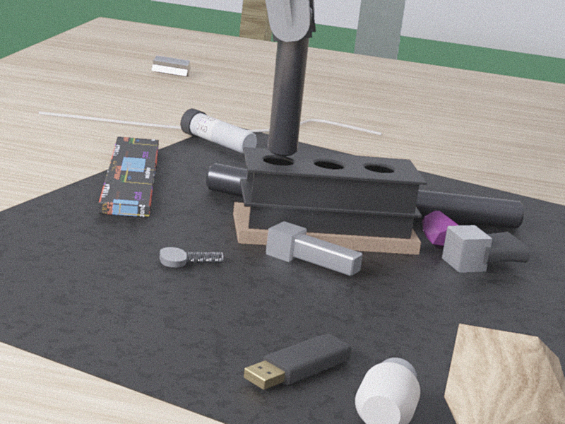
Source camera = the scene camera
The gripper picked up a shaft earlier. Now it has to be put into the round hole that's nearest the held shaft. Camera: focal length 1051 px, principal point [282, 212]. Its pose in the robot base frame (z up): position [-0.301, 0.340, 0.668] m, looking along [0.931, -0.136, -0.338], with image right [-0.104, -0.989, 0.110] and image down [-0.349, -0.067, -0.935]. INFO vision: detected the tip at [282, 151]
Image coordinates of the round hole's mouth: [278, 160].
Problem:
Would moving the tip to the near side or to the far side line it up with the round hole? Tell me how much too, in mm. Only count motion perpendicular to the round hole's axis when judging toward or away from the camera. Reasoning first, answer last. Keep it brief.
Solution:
Tip at [282, 151], round hole at [278, 160]
Gap along the axis ≈ 3.8 mm
Pushed straight in, it lands at [281, 157]
Its miss has a component of 2.7 px to the far side
Scale that way ≈ 0.52 px/mm
Offset = 2.7 / 0.52 = 5.2 mm
So: 5.2 mm to the near side
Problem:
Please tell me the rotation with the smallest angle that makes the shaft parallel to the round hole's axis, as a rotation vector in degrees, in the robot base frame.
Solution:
[2, 7, 0]
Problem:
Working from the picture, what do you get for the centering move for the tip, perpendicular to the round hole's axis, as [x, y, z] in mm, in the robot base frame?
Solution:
[-4.9, 2.2, 0.0]
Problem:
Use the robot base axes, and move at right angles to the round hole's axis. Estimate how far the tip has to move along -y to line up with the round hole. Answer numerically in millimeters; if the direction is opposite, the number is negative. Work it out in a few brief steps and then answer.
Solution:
Move right ≈ -1.5 mm, along [-0.14, -0.99, 0.00]
Move to the far side ≈ -5.1 mm, along [0.99, -0.14, 0.00]
y: -1.5 × -0.99 + -5.1 × -0.14 = 2.2 mm
So: -2.2
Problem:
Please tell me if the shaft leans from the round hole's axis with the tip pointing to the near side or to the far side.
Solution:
far side
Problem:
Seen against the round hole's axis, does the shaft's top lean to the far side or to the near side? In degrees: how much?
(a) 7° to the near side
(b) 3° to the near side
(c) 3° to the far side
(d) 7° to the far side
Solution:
a
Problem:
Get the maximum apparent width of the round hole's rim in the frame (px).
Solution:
31
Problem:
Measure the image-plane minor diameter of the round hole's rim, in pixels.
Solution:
9
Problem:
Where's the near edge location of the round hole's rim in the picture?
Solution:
[278, 164]
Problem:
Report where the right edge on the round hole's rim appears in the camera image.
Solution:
[293, 162]
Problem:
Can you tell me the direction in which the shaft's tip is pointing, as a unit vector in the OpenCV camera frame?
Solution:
[-0.09, 0.89, 0.45]
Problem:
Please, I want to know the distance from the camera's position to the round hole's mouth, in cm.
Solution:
58.4 cm
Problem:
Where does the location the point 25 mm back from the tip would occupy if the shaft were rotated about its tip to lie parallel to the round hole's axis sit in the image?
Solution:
[287, 108]
